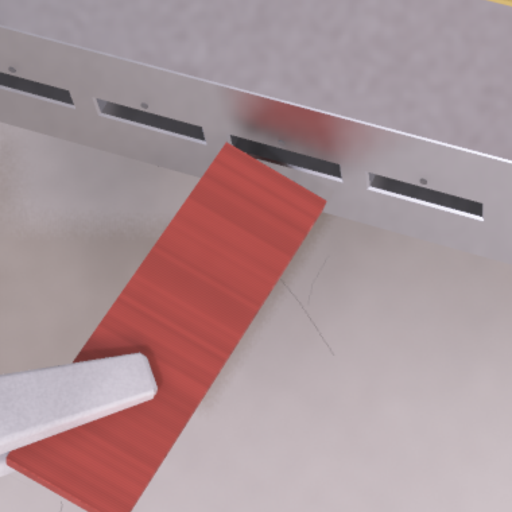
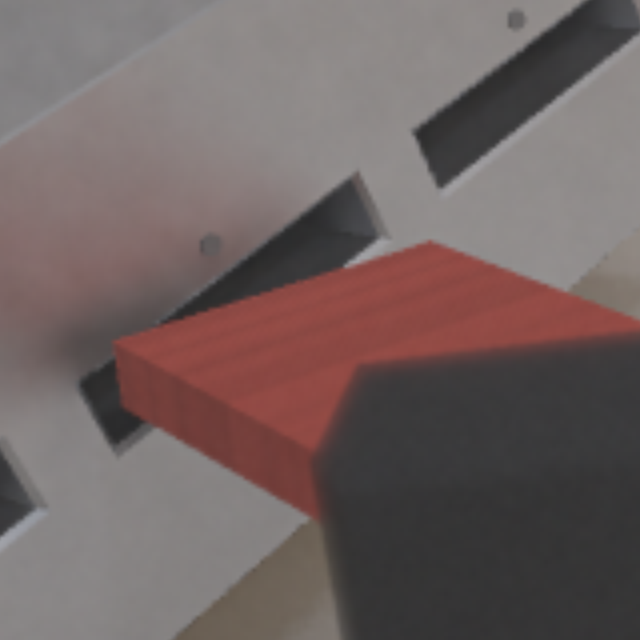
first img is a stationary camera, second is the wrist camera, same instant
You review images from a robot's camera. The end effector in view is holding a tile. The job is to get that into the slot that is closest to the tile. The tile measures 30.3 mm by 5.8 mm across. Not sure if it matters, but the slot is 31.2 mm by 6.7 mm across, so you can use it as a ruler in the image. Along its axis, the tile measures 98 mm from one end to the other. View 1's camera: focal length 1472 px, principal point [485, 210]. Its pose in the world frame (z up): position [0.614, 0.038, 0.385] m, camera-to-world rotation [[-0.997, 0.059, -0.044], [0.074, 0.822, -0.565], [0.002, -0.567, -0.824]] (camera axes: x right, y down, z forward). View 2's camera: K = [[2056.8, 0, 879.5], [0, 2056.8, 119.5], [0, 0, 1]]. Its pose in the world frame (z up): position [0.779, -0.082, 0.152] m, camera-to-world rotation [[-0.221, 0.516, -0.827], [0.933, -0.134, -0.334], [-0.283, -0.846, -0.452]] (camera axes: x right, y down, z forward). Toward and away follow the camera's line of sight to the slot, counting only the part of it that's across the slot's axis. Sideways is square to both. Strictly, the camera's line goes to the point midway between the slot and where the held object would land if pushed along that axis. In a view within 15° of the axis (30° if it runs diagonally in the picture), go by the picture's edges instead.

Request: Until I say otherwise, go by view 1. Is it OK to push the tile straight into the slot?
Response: No. Swing the tile's tail end 6° right and 5° toward the camera, pivoting on its leading end. Twist it 18° counterclockwise, as seen from its tail end. Then slide it straight in.
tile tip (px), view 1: [275, 175]
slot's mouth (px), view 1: [284, 158]
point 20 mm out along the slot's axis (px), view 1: [254, 217]
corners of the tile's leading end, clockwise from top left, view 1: [226, 141], [327, 200], [323, 209], [224, 151]
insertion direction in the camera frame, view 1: [0.31, -0.78, 0.54]
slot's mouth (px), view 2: [243, 307]
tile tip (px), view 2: [283, 319]
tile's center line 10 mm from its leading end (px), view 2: [345, 347]
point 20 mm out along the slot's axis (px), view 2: [385, 338]
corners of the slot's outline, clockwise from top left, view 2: [83, 385], [355, 179], [384, 238], [119, 447]
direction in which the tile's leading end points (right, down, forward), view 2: [-0.71, -0.17, 0.68]
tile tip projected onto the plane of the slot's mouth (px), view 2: [243, 309]
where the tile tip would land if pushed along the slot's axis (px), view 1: [284, 158]
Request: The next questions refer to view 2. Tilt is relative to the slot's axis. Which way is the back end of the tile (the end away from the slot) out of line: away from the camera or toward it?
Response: Toward it
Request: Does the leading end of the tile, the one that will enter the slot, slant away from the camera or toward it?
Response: away
